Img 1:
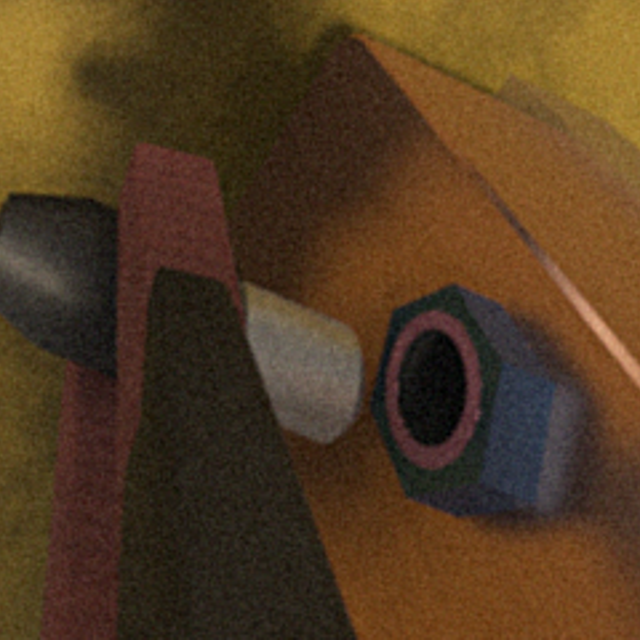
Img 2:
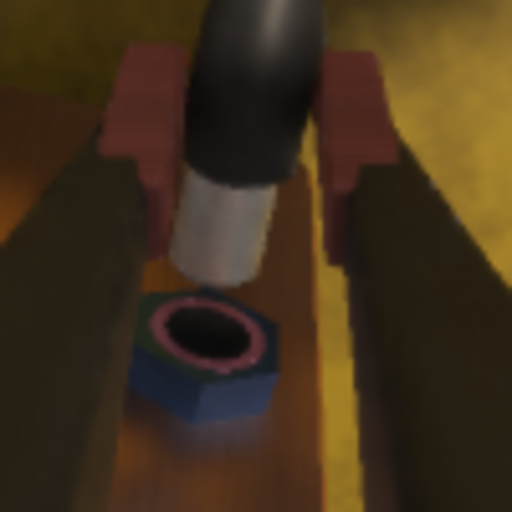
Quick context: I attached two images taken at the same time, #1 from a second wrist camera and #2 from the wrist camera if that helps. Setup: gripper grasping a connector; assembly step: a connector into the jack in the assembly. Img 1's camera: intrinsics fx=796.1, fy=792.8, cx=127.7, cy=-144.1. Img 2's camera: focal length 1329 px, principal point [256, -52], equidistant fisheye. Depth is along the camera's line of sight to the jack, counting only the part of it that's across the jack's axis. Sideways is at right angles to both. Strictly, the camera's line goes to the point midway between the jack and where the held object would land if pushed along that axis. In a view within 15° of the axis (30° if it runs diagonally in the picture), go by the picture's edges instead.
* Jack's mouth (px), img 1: [430, 385]
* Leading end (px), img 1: [345, 386]
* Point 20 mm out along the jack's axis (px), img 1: [252, 312]
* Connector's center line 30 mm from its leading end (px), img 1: [47, 262]
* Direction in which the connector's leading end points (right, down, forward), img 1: [0.90, 0.42, 0.08]
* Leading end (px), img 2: [211, 272]
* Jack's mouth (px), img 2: [208, 333]
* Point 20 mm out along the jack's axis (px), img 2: [250, 185]
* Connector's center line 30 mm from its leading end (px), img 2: [268, 12]
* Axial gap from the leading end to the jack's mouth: 9.7 mm
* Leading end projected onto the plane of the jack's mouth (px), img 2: [191, 341]
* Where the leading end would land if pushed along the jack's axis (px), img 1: [431, 421]
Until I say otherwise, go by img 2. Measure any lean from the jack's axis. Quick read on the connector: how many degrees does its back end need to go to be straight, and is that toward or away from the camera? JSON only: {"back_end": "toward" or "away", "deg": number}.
{"back_end": "toward", "deg": 4}
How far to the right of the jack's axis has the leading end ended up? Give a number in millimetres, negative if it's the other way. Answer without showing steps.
-1.5
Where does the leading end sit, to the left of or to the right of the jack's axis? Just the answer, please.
Left
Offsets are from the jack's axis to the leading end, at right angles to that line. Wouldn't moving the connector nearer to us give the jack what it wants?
No
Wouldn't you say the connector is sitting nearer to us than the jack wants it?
Yes
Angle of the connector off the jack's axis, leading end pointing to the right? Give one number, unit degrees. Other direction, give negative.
3
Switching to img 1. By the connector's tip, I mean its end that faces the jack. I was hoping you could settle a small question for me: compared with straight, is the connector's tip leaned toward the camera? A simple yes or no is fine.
Yes
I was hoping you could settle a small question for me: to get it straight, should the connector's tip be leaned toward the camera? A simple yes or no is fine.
No
